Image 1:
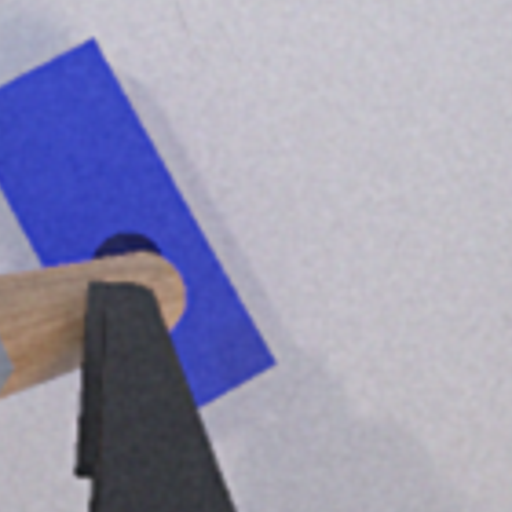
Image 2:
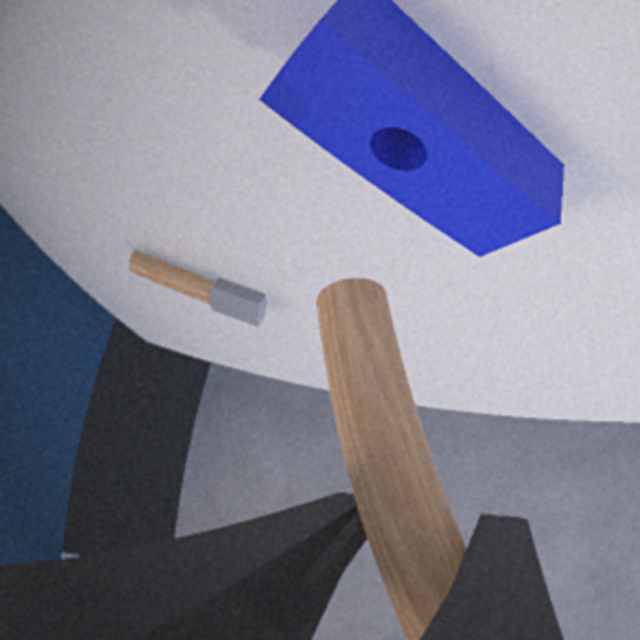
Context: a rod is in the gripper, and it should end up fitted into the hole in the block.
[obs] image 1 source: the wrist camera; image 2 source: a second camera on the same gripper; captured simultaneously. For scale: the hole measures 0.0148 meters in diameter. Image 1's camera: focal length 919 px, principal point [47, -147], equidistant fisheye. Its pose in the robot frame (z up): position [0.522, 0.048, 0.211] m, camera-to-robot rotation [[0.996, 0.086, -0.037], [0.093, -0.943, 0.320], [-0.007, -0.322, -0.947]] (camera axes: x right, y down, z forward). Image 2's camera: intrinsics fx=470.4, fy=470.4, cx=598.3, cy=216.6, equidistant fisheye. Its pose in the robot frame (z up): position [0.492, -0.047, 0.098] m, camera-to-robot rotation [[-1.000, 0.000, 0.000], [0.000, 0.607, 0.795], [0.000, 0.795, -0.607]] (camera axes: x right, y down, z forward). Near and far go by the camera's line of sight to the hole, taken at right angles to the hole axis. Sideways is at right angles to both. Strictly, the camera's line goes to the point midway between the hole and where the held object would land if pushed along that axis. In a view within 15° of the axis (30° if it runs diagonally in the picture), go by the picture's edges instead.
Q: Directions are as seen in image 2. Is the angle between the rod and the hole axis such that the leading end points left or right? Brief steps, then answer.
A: Leading end at [351, 300]
50 mm back along its center line: [426, 567]
If it were straight, that would be at [303, 566]
The difference has a component of 114.7 px right
At about 6.35 px/mm, that's 114.7 / 6.35 = 18.1 mm
Its rear end leans asin(18.1 / 50) = 21° that way, so its leading end points left
So: left
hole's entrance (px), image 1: [127, 266]
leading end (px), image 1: [142, 295]
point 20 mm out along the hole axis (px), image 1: [136, 279]
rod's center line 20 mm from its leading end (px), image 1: [93, 310]
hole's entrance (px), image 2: [398, 149]
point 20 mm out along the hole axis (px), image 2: [373, 216]
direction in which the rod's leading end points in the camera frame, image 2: [-0.43, -0.72, 0.54]
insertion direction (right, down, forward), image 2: [0.00, -0.79, 0.61]
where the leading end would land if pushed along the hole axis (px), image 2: [401, 149]
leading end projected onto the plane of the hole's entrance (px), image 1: [123, 266]
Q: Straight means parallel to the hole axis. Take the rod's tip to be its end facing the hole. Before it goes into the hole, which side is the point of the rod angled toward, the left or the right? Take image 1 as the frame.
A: It's angled toward the right.
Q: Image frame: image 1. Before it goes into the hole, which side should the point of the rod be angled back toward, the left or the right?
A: It should be angled back toward the left.
